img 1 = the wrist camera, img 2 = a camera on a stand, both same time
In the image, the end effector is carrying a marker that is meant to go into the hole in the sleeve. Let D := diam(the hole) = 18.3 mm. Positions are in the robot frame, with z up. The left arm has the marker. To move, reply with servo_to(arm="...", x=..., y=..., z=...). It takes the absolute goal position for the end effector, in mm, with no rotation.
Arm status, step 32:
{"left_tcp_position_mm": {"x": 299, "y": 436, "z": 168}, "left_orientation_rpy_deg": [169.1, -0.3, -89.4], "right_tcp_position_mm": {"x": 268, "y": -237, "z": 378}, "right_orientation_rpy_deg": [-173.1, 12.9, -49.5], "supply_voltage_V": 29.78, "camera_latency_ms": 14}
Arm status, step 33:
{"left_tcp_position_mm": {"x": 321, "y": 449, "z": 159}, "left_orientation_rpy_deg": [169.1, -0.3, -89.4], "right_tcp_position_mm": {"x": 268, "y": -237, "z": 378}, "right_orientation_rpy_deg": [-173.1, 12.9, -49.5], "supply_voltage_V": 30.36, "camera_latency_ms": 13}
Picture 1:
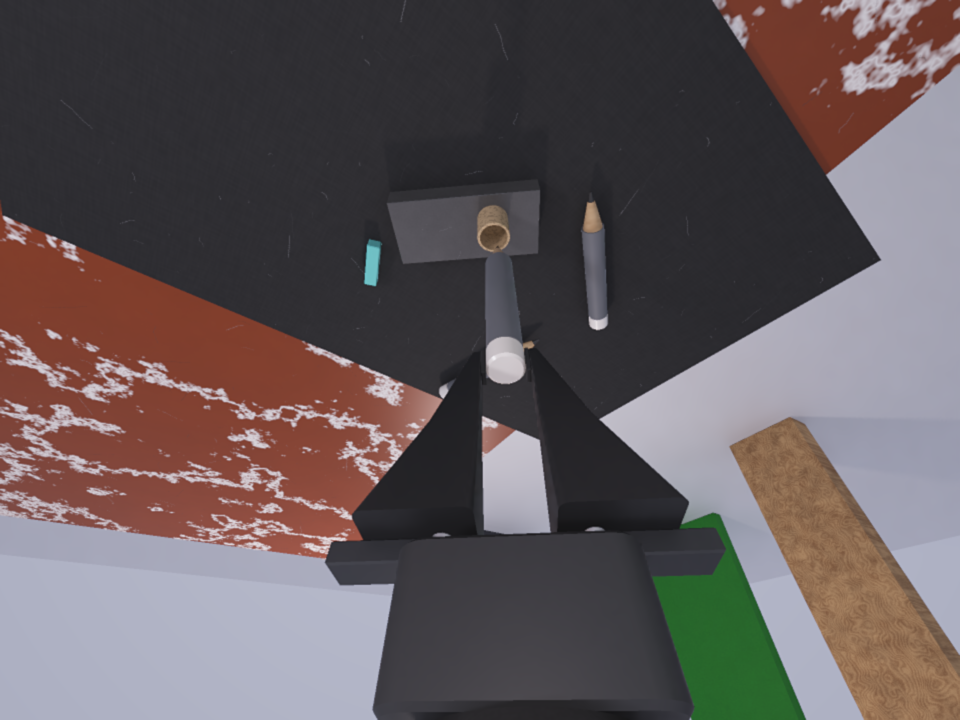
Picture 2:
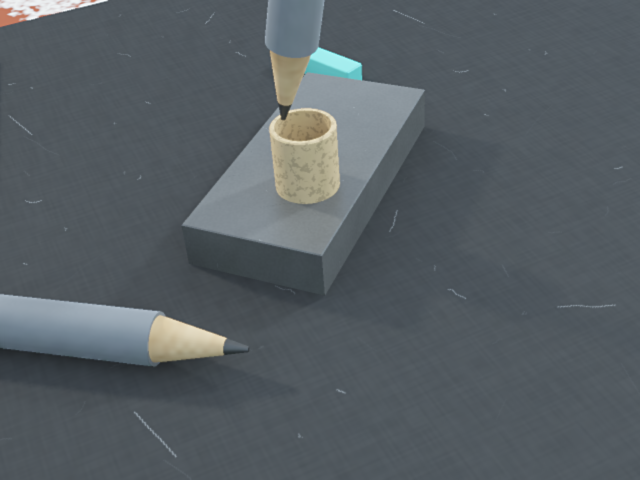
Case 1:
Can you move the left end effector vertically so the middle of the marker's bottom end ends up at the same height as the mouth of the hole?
servo_to(arm="left", x=321, y=449, z=156)
